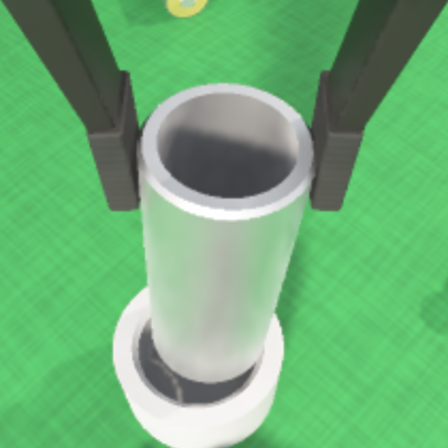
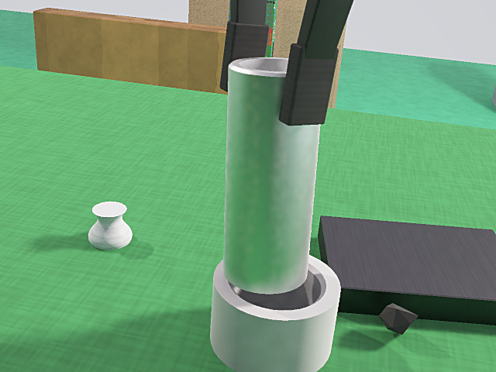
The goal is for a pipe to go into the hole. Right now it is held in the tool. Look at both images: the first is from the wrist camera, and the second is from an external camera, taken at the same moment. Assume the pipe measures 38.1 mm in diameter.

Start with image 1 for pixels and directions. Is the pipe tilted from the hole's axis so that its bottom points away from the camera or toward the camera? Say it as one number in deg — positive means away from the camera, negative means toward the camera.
0
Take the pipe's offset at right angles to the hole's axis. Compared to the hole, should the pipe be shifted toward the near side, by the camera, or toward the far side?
Toward the near side, 3.9 mm.
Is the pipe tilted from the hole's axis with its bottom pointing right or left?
left
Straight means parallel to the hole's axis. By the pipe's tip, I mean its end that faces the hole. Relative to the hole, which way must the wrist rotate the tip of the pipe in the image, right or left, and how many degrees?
Right, 4 degrees
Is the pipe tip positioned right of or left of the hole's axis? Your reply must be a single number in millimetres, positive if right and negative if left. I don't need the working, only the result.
+4.3
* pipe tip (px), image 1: (209, 329)
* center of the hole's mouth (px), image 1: (197, 344)
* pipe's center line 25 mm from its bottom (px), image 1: (212, 294)
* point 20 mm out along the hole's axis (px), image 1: (195, 319)
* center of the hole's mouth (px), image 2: (276, 279)
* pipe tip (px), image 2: (265, 271)
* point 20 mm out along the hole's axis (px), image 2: (281, 241)
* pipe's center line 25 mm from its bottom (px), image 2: (267, 220)
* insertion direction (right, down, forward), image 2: [-0.07, 0.91, 0.41]
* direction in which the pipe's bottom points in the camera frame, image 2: [-0.04, 0.93, 0.36]
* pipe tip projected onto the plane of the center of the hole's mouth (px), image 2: (264, 277)
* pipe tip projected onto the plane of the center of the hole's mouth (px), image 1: (209, 333)
